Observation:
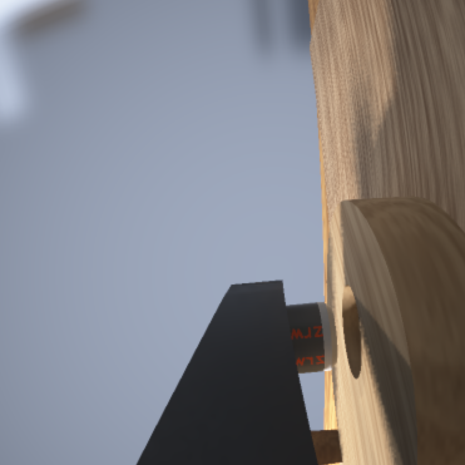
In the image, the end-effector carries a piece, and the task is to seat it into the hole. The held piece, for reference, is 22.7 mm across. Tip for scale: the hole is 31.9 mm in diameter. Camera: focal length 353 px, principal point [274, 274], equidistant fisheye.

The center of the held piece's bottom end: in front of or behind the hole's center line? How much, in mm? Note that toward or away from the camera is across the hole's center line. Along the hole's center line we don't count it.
Hard to tell from this view: somewhere between 10 mm in front and 1 mm behind. I'd look again from closer, or from another side.

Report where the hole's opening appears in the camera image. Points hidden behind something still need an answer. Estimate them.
[351, 331]

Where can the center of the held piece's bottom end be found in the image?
[332, 335]

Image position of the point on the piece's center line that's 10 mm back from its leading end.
[302, 338]

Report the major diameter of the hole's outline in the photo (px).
95 px

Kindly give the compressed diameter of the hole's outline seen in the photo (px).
17 px

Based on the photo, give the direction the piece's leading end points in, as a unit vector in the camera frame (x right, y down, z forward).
[1.00, -0.09, -0.02]

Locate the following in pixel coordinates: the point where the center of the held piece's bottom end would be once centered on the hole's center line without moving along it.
[332, 334]

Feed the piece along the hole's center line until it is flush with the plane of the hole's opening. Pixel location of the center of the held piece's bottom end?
[351, 333]

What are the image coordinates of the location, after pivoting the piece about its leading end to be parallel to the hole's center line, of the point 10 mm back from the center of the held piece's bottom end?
[302, 338]

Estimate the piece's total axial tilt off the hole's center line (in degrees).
0°
